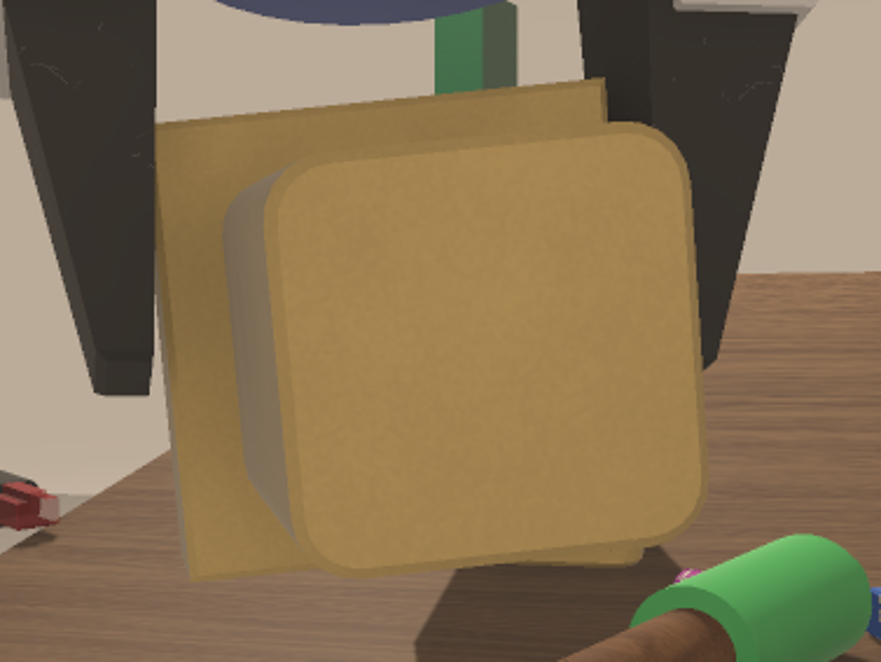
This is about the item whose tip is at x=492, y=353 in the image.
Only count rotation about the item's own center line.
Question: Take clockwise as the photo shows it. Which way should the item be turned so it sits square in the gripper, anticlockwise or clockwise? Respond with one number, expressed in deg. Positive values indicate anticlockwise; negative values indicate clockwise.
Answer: -7

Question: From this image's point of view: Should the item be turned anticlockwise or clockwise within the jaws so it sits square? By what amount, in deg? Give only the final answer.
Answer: clockwise, 7 degrees

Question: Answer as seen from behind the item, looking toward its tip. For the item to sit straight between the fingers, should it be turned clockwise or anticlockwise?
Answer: anticlockwise

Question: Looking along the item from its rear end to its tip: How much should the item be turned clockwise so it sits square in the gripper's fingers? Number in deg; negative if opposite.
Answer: -7
